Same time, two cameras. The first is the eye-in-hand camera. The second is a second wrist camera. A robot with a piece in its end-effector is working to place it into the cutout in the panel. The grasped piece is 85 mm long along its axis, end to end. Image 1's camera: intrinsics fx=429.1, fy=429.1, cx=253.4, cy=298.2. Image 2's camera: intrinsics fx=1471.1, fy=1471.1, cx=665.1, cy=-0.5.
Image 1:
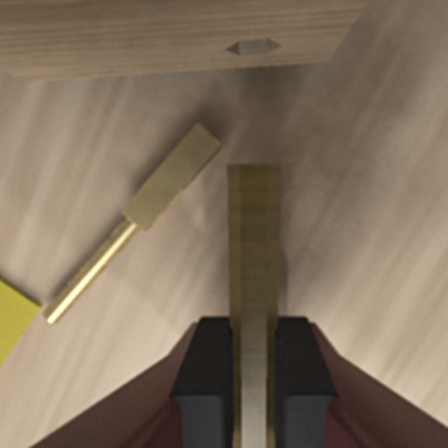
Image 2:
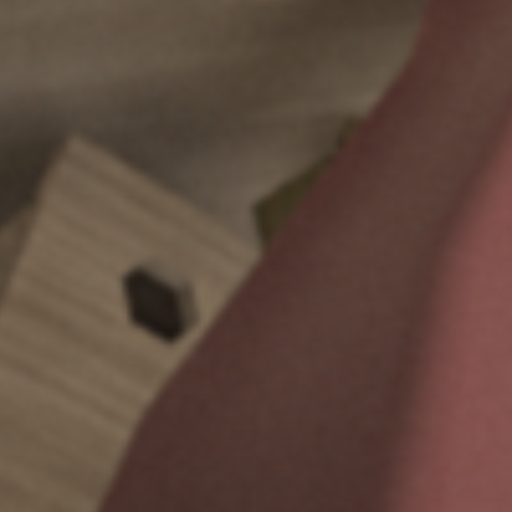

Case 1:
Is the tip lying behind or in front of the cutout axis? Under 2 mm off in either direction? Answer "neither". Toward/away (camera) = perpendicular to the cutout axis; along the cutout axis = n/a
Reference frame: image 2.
neither
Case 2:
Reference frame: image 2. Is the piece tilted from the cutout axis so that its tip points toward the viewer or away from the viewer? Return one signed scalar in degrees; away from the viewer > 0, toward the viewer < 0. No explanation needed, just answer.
-2
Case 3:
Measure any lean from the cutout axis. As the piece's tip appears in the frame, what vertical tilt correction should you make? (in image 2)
Tip tilted down
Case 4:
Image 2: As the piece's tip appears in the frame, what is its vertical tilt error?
Tip tilted up
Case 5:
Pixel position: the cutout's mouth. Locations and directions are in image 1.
(253, 47)
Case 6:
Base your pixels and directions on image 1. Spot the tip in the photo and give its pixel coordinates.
(253, 164)
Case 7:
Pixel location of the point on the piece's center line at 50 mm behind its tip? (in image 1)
(253, 407)
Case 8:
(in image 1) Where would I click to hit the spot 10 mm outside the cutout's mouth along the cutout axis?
(257, 109)
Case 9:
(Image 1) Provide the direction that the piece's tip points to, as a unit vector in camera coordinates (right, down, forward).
[0.00, -0.96, -0.26]
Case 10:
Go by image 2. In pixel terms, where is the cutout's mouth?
(161, 300)
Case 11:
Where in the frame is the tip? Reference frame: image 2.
(288, 232)
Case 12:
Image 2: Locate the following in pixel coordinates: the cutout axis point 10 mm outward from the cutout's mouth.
(221, 258)
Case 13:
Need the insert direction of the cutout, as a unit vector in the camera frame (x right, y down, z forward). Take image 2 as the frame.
[-0.75, 0.51, 0.42]
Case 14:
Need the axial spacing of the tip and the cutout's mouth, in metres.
0.0195 m
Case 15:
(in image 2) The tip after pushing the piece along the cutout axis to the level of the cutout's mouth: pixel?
(167, 316)
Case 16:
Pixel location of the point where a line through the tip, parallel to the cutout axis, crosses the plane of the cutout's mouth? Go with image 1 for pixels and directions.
(246, 45)
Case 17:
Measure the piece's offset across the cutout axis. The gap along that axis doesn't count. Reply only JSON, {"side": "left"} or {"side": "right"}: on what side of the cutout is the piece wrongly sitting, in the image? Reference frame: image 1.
{"side": "left"}
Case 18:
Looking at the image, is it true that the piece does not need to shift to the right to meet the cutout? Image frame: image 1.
No
